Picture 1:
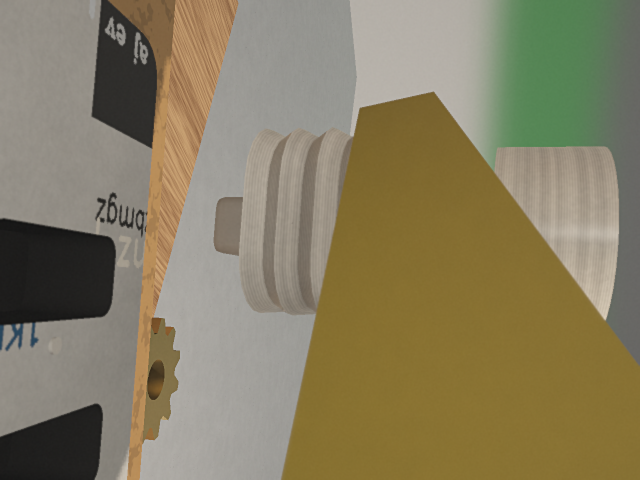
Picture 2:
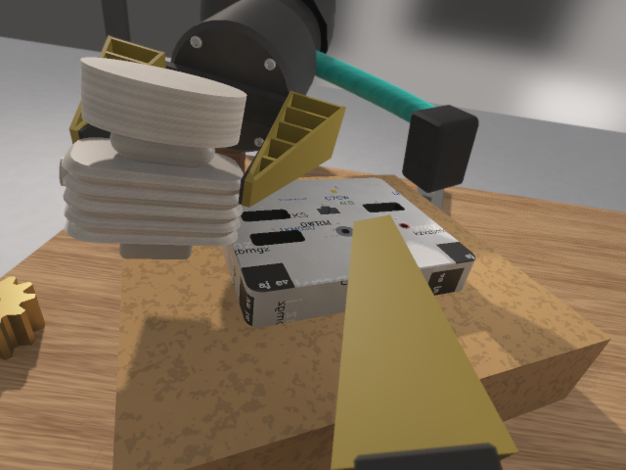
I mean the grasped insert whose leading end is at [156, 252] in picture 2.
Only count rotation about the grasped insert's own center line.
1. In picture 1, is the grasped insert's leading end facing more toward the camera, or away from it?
away

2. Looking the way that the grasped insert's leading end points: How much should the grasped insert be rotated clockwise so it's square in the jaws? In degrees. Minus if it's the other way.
29
